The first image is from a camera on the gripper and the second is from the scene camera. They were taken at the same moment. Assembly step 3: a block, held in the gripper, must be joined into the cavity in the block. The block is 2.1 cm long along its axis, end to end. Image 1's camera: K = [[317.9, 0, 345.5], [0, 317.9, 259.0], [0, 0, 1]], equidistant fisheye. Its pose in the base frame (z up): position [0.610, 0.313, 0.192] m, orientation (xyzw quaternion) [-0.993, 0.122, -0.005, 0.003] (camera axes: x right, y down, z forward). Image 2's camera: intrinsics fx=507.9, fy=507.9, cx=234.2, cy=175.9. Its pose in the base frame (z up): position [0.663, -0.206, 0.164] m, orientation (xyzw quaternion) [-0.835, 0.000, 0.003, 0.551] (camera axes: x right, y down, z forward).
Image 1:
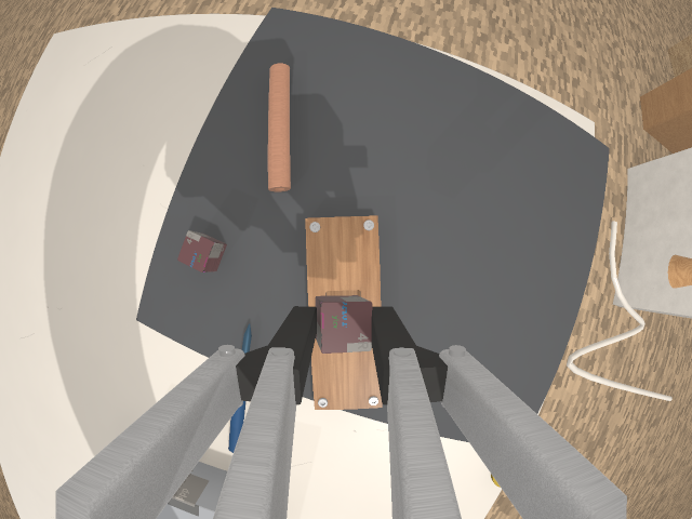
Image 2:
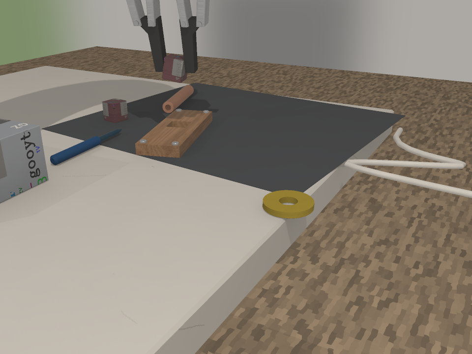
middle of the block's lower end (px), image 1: (337, 317)
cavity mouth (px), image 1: (343, 308)
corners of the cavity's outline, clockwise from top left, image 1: (325, 291), (361, 289), (362, 324), (326, 326)
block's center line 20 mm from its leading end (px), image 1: (346, 327)
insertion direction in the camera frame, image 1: [-0.01, 0.01, 1.00]
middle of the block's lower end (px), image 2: (174, 78)
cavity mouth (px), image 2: (178, 124)
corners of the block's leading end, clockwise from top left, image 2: (161, 78), (168, 74), (186, 78), (180, 83)
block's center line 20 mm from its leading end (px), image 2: (176, 58)
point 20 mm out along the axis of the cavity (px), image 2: (177, 104)
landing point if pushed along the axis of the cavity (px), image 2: (176, 123)
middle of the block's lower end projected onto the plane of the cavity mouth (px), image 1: (338, 303)
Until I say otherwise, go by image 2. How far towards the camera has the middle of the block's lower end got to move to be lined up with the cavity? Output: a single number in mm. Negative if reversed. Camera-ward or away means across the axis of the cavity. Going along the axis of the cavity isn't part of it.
3
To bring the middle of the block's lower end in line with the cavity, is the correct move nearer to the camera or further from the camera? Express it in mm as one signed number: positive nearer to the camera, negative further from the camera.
3
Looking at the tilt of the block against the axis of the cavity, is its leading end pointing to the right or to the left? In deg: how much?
left, 9.8°
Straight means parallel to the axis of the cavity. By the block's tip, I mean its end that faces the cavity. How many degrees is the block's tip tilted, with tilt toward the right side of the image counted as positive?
-9.8°
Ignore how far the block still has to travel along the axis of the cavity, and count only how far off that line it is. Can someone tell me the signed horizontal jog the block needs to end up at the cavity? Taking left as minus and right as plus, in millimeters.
+2 mm
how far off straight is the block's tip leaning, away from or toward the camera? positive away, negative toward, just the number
+4.0°
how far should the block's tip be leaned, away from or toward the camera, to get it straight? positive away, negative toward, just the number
-4.0°
